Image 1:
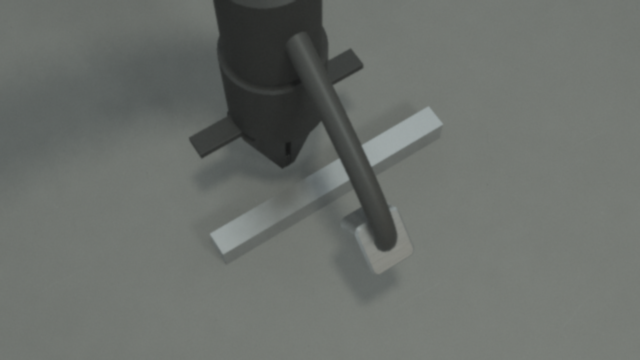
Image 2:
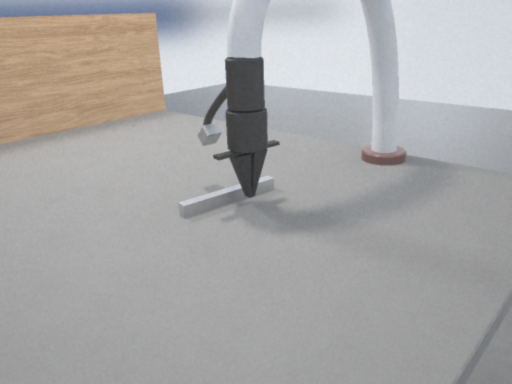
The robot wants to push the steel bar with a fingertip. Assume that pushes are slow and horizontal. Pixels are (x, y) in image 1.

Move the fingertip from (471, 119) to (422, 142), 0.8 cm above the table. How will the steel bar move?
It slides along with almost no turn.
